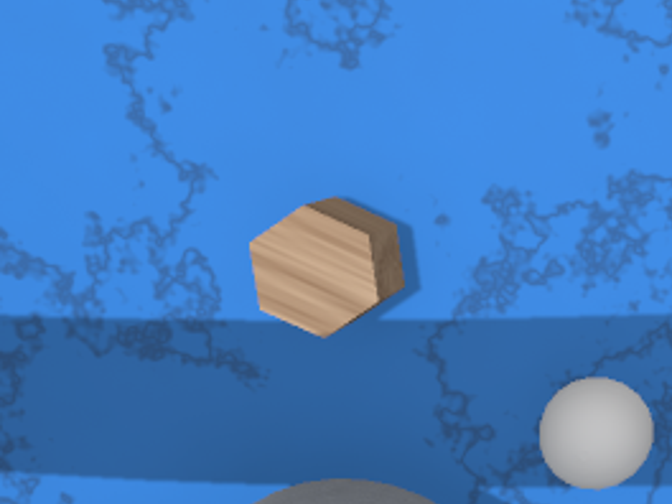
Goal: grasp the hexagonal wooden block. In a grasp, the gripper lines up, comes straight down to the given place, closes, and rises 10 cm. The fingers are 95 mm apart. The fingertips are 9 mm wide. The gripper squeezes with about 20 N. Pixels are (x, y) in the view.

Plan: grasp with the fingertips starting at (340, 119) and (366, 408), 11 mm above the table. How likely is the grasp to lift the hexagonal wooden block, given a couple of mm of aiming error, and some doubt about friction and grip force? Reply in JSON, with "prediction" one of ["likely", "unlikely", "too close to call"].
{"prediction": "too close to call"}
